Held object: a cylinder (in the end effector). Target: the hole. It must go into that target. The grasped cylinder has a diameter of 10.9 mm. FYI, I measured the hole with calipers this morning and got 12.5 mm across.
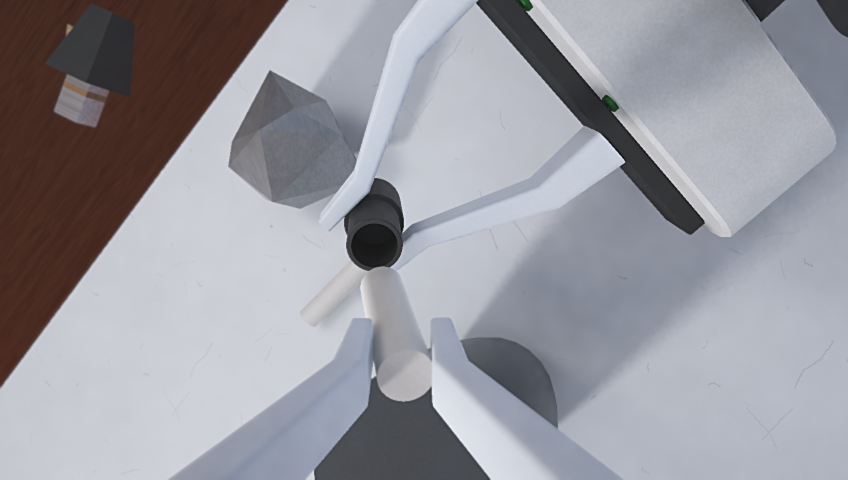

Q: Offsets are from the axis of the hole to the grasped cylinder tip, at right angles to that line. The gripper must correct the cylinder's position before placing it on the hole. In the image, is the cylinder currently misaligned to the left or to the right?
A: To the right

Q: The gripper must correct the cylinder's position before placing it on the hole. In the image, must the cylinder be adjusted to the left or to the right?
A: To the left

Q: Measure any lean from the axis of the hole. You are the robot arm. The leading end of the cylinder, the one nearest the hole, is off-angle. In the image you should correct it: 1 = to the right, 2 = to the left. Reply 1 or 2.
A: 1

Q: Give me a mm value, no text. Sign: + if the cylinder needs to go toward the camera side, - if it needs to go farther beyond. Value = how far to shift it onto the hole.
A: 7
